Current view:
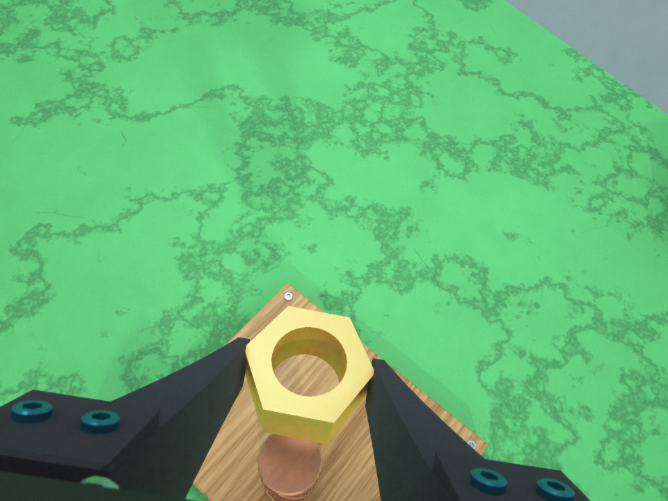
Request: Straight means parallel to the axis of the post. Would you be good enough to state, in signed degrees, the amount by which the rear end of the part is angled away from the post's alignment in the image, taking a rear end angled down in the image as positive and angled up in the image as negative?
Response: -9°
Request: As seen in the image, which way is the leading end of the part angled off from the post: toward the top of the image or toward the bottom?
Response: bottom
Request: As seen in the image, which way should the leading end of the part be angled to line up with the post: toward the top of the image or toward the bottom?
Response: top
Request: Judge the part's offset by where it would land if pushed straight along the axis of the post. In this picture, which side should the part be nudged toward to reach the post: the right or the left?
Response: It should be nudged toward the left.
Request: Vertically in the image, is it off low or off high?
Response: High
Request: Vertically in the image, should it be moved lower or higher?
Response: Lower
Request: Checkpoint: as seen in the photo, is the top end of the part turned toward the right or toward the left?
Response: right
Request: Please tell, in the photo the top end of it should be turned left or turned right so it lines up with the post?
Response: left
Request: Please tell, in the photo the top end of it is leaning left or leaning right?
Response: right
